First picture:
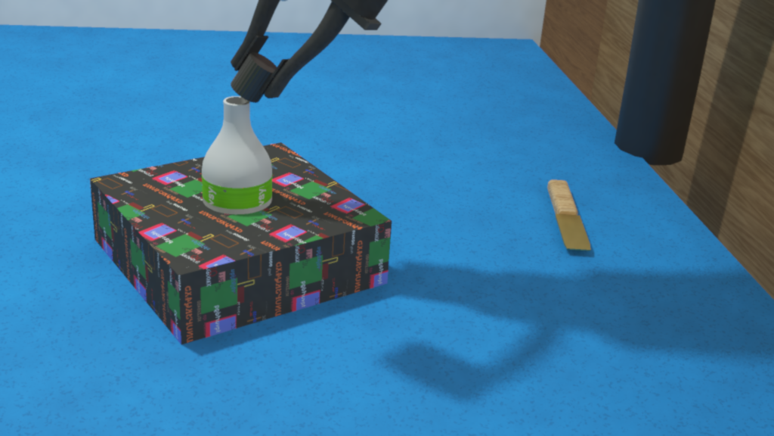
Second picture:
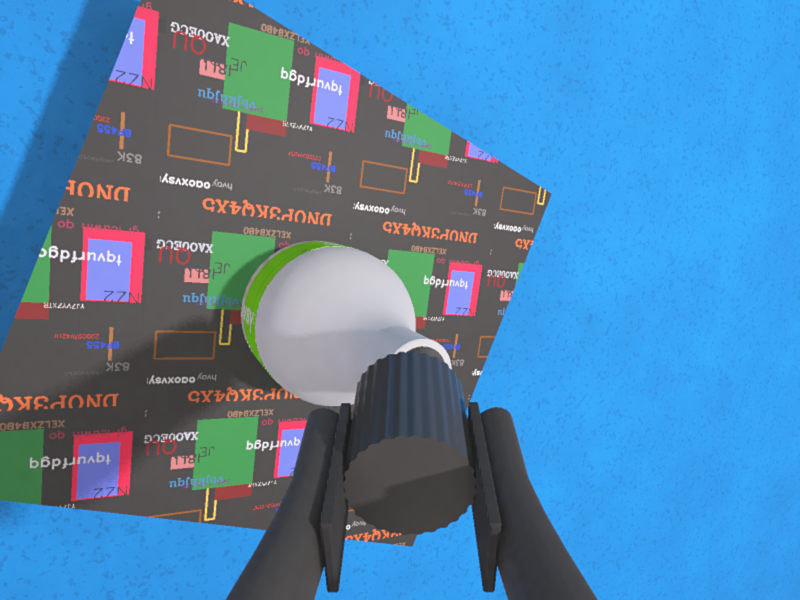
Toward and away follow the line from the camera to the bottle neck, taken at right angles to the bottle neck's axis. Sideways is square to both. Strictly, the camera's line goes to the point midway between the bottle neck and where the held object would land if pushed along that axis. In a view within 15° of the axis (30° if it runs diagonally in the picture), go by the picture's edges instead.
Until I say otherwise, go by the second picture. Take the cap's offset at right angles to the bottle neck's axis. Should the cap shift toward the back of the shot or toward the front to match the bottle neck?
Toward the back
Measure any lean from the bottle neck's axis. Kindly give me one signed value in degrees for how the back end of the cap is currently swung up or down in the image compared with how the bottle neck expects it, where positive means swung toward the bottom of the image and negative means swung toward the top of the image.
+29°
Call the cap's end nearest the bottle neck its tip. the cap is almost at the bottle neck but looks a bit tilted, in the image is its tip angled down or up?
its tip is angled up.
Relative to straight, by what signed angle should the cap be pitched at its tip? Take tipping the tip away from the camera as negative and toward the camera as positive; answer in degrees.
+13°
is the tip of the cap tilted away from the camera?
yes
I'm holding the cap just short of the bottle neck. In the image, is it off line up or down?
down
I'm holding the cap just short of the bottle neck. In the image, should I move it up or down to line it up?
up
